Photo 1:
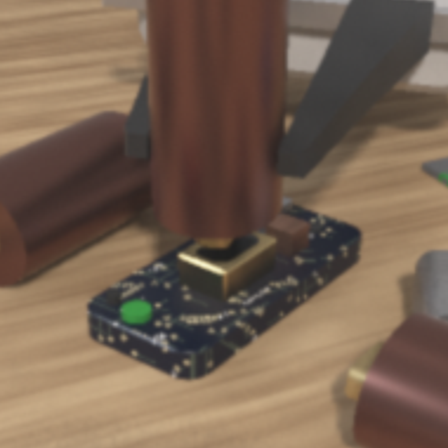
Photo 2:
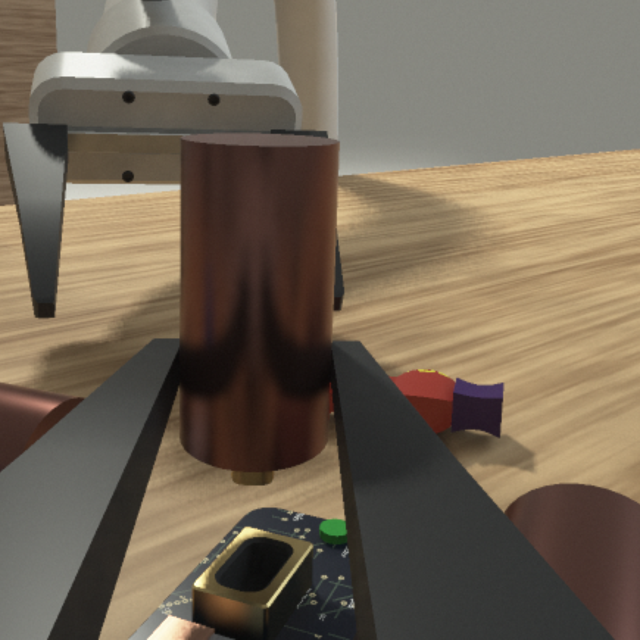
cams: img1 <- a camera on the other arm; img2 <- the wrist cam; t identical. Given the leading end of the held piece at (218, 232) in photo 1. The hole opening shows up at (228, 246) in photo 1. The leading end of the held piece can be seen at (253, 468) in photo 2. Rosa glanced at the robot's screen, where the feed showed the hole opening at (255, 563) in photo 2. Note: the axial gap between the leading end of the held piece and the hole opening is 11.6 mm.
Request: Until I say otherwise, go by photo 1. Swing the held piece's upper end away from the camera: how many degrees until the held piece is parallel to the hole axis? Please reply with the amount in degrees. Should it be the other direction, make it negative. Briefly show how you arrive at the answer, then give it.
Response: If it were straight, the held piece would be seen about 62° from end-on
It's seen about 61° from end-on
Its upper end leans 62 - 61 = 1° toward the camera, so its tip points away from the camera
Answer: 1

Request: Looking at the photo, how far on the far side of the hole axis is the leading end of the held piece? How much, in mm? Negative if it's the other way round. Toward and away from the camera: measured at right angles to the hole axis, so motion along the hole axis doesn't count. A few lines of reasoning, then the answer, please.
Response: Photo 1: tip at (218, 232), hole at (228, 246)
Photo 2: tip at (253, 468), hole at (255, 563)
Let g be the gap along the axis, d the offset away from photo 1's camera, and s the offset to the right in photo 1
s ≈ -2.4 mm
In photo 1 it looks 3.2 mm out along the axis: 0.88 g + 0.48 d = 3.2
In photo 2 it looks 17.6 mm out along the axis: 0.85 g - 0.52 d - 0.11 s = 17.6
Solving: g = 11.5 mm, d = -14.5 mm
Answer: -14.5

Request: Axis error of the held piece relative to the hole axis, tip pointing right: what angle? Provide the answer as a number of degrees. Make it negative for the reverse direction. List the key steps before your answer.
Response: Tip at (218, 232)
50 mm back along its center line: (218, 19)
If it were straight, that would be at (221, 18)
The difference has a component of 3.2 px left
At about 4.83 px/mm, that's 3.2 / 4.83 = 0.7 mm
Its upper end leans asin(0.7 / 50) = 1° that way, so its tip points right
Answer: 1

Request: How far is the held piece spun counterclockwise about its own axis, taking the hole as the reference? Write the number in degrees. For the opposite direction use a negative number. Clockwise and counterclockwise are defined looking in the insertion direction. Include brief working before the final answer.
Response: Across its tip, its midline runs from (202, 230) to (234, 234)
Matched to the hole, that would run from (205, 227) to (231, 237)
So it's rolled about 23° counterclockwise
Answer: 23

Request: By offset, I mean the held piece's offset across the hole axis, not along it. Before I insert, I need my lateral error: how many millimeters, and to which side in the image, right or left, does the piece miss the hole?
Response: 2.4 mm, left

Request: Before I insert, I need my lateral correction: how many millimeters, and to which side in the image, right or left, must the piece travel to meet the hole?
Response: 2.4 mm, right
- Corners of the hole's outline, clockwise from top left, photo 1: (194, 253), (233, 229), (261, 239), (222, 264)
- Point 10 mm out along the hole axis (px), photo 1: (228, 210)
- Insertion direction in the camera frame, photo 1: [-0.04, 0.84, 0.54]
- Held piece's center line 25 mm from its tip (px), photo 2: (256, 347)
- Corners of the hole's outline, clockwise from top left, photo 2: (252, 536), (294, 546), (258, 593), (213, 580)
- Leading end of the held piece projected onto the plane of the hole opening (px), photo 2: (253, 521)
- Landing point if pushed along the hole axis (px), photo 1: (217, 275)

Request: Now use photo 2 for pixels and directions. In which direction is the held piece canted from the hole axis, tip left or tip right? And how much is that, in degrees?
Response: 1 degree left

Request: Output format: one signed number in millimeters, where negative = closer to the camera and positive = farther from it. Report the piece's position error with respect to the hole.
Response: 14.7
